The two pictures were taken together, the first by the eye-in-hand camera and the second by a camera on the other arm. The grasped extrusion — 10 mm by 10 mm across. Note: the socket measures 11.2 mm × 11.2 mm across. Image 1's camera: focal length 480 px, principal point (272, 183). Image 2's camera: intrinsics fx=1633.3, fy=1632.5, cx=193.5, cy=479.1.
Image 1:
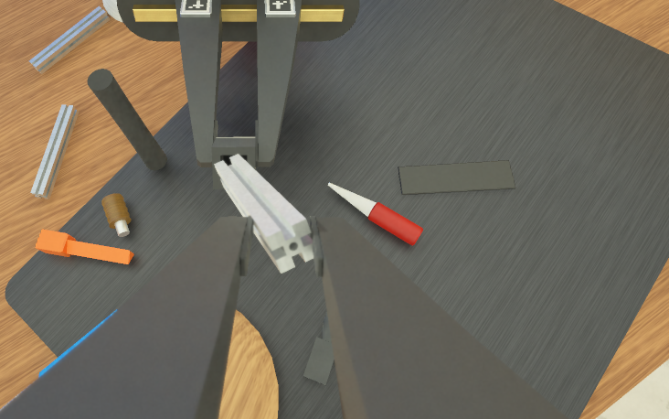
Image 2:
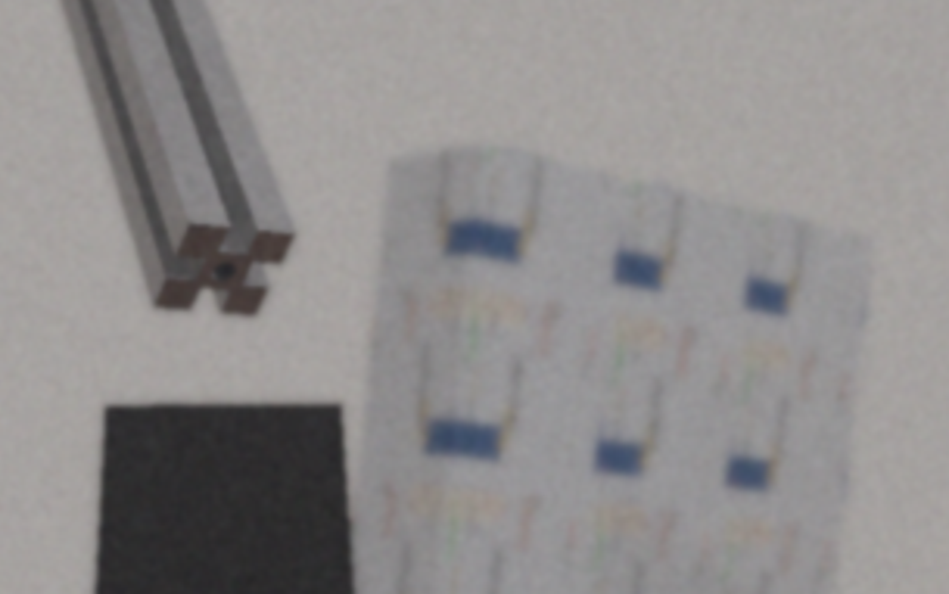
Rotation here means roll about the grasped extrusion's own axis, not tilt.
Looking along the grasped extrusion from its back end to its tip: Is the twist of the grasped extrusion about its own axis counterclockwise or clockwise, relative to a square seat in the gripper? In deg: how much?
Counterclockwise, 20.3 degrees

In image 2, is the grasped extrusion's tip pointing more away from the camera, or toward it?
Toward

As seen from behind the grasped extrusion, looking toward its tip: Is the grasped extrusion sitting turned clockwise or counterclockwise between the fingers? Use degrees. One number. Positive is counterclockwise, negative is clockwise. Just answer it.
20.3
